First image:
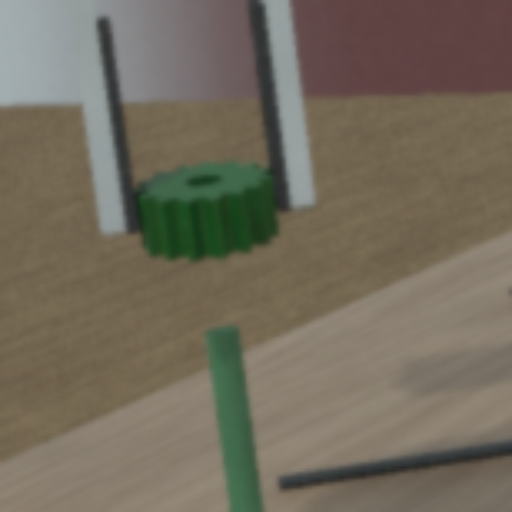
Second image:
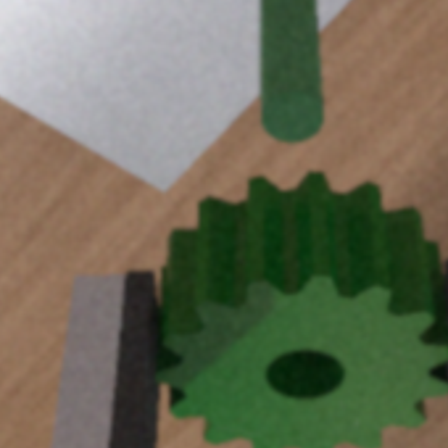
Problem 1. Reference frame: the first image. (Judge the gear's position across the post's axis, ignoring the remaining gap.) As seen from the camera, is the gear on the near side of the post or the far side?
near
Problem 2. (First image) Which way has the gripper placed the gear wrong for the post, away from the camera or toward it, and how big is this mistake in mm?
Toward the camera, 3.0 mm.
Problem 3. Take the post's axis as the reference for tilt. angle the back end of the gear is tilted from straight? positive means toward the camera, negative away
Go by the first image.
+7°
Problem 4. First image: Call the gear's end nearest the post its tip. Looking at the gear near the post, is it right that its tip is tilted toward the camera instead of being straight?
No
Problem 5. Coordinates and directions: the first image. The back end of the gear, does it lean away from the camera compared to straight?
No
